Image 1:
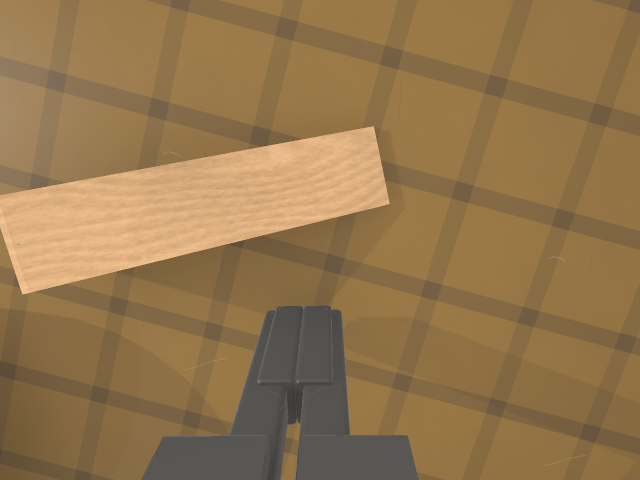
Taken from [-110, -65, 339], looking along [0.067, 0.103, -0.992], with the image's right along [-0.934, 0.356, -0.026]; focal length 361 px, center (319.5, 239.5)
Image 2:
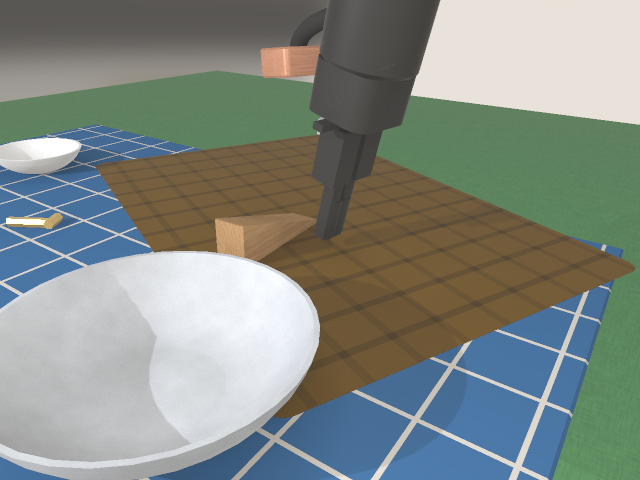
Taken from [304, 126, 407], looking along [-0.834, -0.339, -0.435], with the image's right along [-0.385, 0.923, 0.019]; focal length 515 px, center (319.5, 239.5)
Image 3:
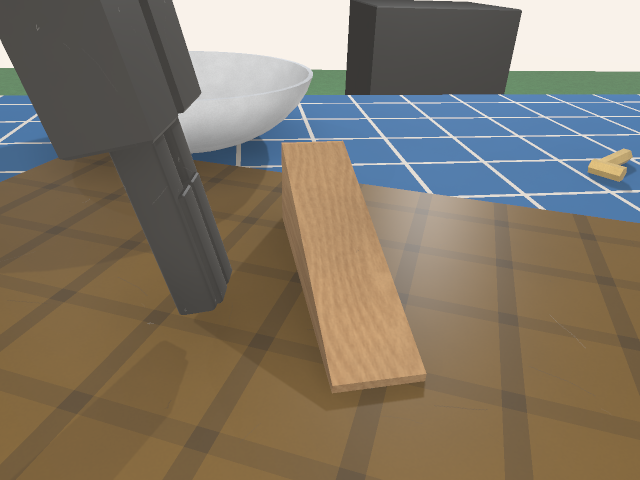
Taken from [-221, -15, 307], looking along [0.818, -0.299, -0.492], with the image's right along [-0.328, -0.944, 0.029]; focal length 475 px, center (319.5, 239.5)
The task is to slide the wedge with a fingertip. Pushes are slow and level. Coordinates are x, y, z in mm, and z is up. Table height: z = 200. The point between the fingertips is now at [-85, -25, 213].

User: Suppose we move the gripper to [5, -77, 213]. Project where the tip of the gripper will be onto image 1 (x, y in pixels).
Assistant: [22, 279]

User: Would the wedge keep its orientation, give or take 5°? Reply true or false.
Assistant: true

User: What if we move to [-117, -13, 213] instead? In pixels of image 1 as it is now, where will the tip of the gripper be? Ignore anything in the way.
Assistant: [398, 323]

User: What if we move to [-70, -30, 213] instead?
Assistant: [260, 324]

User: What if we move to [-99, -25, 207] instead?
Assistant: [338, 306]

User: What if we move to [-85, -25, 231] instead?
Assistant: [300, 344]

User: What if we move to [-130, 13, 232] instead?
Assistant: [477, 407]

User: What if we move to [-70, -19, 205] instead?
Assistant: [275, 343]
